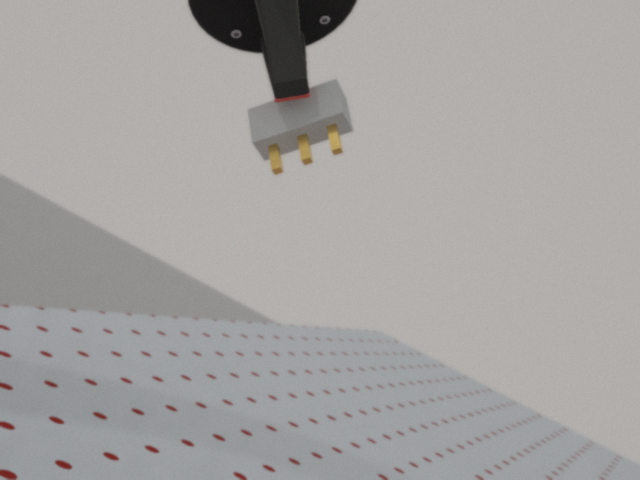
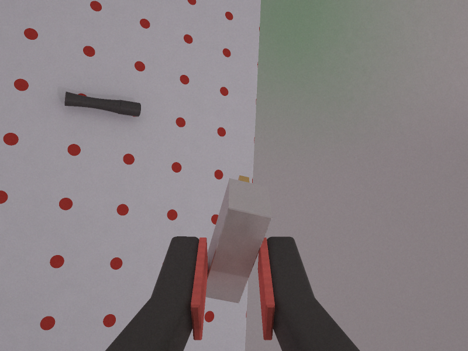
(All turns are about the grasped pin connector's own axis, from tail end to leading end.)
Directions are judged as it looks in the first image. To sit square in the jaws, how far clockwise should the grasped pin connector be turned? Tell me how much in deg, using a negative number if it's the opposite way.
+15
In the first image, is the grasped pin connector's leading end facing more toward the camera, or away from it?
toward
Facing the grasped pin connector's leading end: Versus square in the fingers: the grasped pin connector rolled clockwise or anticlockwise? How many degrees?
15 deg anticlockwise
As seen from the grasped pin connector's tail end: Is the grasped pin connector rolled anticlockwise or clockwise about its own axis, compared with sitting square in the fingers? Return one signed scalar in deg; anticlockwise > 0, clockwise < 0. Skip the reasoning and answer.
-15
